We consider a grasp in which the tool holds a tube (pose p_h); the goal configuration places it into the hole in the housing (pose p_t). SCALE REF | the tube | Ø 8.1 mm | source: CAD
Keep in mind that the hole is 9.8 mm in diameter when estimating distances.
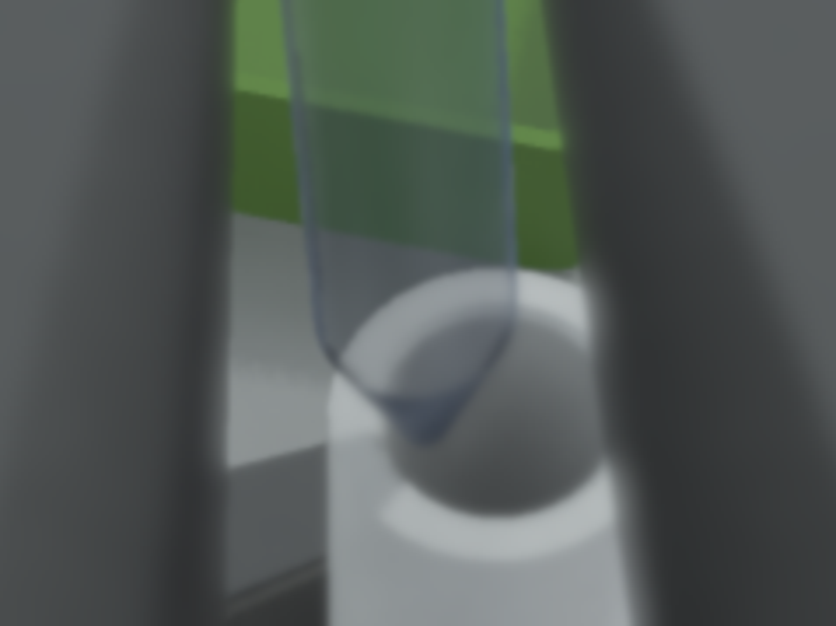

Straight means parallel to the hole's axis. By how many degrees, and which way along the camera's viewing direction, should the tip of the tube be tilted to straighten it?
1.9° away from the camera
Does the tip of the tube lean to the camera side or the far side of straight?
It leans to the camera side, by 1.9°.
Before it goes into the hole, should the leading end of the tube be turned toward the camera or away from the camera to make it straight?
away
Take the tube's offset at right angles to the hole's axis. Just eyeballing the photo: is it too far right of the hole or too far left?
It's too far left.
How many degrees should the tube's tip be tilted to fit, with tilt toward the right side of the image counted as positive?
-3.7°
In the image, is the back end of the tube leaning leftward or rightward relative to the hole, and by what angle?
Leftward, 3.7°
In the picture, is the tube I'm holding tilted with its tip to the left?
No
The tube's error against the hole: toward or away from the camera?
Toward
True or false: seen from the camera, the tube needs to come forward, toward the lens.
False
